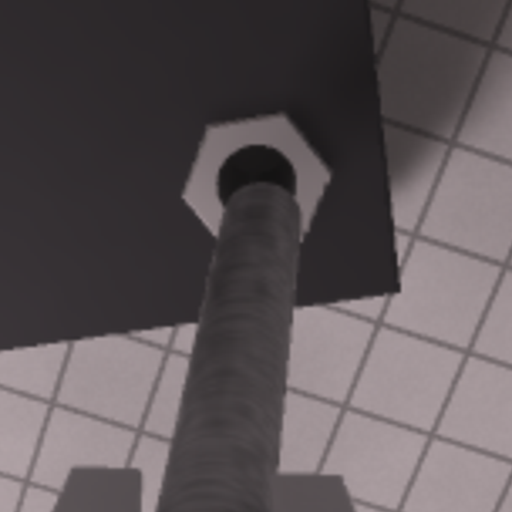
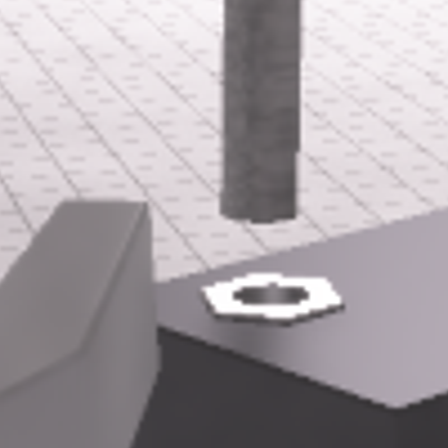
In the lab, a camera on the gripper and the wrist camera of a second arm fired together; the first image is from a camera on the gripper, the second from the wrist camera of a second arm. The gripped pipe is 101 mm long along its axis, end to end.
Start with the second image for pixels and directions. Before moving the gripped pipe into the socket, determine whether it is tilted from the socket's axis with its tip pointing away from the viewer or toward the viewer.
toward
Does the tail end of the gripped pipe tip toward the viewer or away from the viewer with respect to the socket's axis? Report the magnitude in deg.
3° away
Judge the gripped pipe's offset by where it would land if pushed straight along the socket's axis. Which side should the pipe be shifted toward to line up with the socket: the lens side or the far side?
the lens side
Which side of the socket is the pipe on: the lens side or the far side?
the far side
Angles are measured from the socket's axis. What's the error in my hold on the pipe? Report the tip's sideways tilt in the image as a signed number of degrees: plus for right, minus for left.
-2°
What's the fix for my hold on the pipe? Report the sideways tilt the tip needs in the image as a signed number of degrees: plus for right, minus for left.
2°
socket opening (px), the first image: (256, 184)
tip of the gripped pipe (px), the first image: (261, 221)
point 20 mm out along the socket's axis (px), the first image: (256, 229)
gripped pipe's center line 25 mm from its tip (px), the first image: (250, 292)
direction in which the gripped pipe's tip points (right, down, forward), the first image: [0.12, -0.47, 0.87]
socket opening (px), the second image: (271, 295)
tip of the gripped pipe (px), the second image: (258, 214)
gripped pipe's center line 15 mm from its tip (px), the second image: (261, 97)
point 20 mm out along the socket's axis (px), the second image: (270, 142)
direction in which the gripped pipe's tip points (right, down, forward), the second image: [-0.04, 0.97, 0.25]
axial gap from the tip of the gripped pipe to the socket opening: 10.3 mm
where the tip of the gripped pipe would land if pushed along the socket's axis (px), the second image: (259, 292)
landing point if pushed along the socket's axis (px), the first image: (261, 198)
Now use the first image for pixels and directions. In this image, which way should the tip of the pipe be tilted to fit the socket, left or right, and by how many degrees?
Left, 3 degrees
